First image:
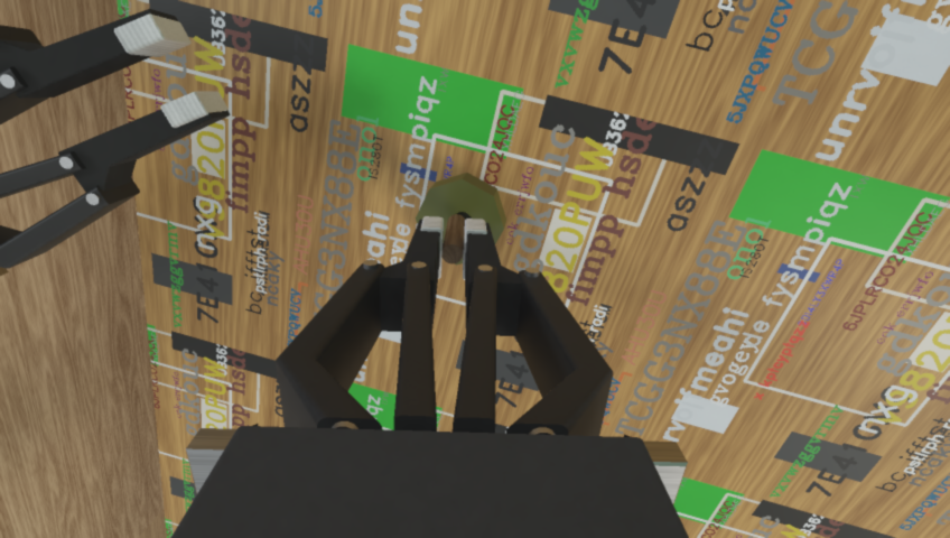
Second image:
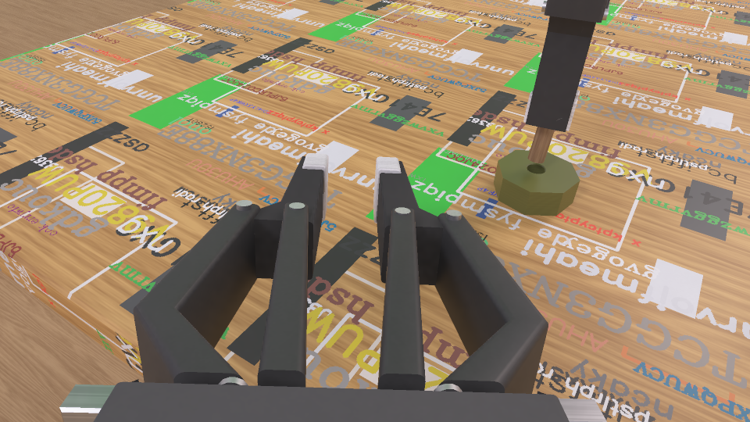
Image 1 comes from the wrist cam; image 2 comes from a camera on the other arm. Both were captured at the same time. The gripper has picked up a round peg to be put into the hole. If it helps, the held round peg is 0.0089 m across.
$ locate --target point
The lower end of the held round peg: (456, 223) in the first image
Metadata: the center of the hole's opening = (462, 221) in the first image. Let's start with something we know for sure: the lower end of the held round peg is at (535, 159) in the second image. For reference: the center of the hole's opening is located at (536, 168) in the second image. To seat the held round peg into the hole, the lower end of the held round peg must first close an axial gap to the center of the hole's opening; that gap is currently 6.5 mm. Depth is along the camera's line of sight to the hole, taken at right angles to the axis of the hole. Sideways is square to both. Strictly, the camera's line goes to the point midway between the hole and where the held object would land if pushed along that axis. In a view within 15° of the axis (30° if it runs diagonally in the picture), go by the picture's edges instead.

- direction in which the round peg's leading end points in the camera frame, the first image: [0.02, -0.46, 0.89]
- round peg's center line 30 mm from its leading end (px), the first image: (452, 249)
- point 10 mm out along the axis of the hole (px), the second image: (540, 153)
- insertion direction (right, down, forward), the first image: [0.15, -0.40, 0.90]
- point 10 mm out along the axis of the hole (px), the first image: (458, 228)
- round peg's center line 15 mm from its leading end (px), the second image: (544, 134)
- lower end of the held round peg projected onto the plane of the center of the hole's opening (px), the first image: (459, 218)
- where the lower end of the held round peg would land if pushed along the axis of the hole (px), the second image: (533, 169)

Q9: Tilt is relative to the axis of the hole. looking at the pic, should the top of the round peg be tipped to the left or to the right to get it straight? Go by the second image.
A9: left

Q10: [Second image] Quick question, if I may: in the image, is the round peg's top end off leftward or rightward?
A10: It is off 3° rightward.

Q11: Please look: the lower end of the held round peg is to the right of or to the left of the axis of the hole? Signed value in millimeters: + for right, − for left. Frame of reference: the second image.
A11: -1.3

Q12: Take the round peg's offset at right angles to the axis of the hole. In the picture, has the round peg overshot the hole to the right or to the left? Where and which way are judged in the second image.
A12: It has overshot to the left.

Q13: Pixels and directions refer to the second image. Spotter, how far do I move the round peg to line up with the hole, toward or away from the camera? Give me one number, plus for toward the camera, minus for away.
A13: -1.6 mm

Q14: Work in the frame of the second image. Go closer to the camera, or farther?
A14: Farther.

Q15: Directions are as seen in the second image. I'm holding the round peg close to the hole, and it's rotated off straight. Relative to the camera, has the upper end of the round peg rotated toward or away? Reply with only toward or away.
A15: away
